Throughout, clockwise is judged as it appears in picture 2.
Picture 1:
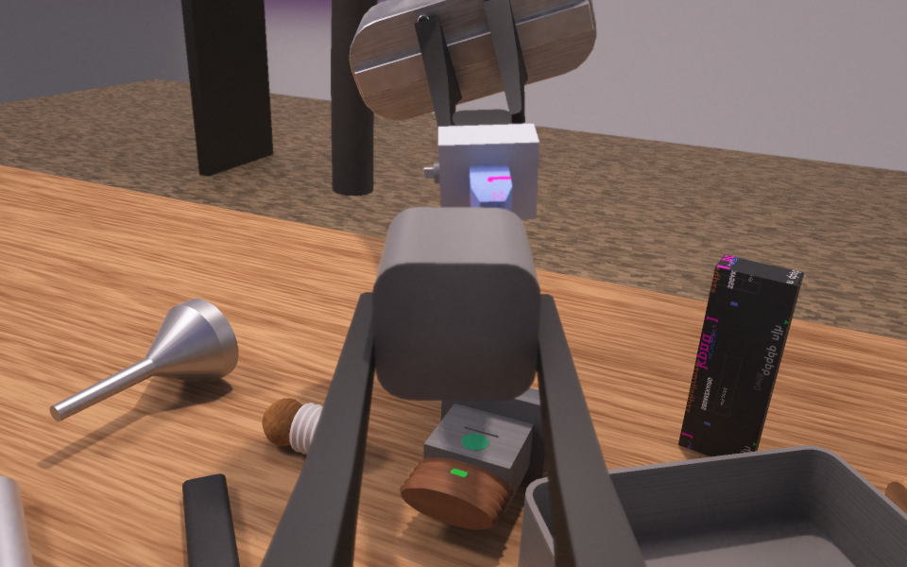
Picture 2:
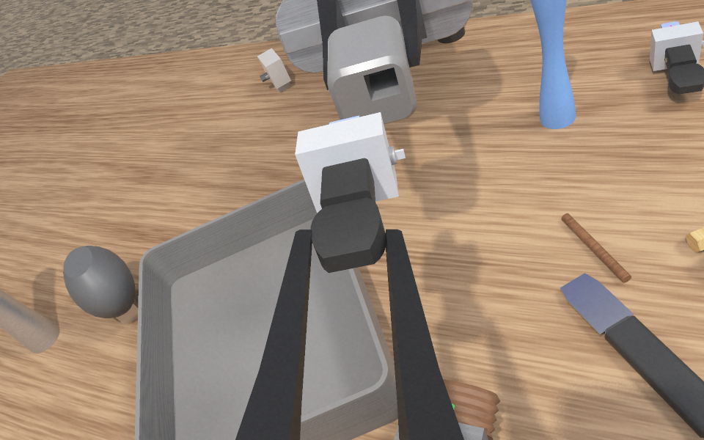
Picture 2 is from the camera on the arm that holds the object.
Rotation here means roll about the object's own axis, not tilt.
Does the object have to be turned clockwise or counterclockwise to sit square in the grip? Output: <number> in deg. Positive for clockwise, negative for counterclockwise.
15
